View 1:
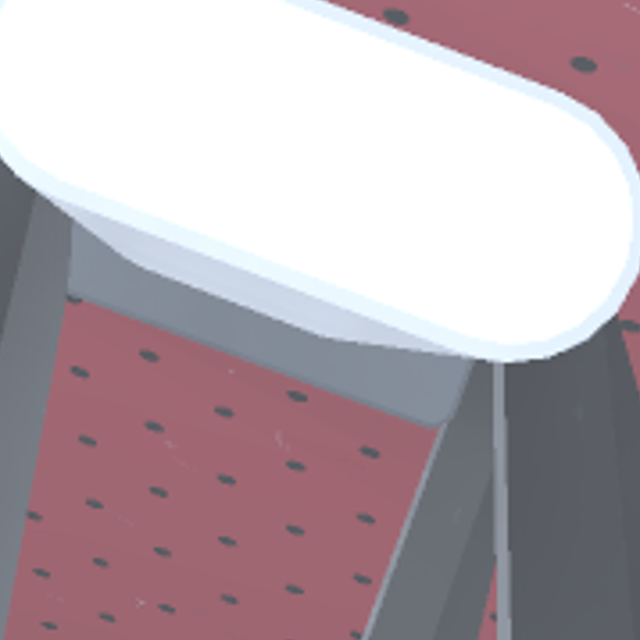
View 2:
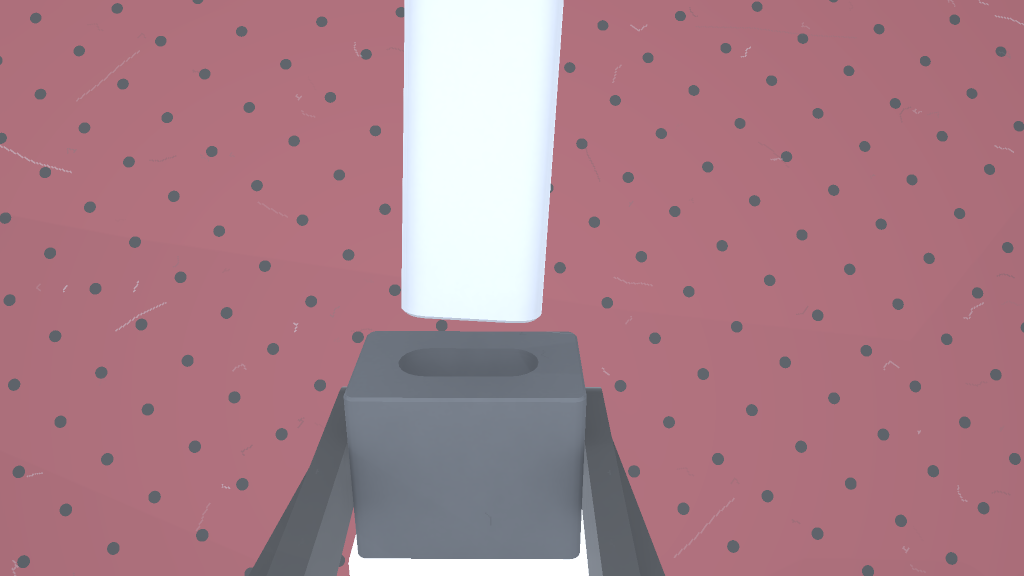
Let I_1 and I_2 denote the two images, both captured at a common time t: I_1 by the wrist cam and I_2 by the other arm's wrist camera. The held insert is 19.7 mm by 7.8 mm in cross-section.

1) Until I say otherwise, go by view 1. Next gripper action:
Swing the held insert's tail end 4.3 degrees left and 2.9 degrees down in the image, pivoting on its tip. Shift the held insert 3.1 mm up in the image. Then push it straight in.
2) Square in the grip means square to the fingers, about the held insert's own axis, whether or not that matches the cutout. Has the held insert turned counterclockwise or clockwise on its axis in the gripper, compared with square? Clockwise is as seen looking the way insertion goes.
clockwise
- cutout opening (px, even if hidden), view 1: (268, 194)
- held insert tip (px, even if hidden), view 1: (253, 243)
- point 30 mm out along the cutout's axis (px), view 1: (238, 197)
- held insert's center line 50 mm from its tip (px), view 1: (270, 214)
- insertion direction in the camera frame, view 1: [-0.02, 0.13, 0.99]
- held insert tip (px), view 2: (471, 312)
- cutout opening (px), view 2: (468, 361)
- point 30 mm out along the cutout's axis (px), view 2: (464, 163)
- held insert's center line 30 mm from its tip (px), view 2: (480, 93)
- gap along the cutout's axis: 9.5 mm
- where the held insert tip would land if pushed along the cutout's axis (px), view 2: (472, 371)
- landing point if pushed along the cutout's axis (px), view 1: (262, 240)
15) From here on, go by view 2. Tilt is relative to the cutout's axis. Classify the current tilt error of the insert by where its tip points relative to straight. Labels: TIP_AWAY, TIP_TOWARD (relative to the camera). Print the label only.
TIP_TOWARD
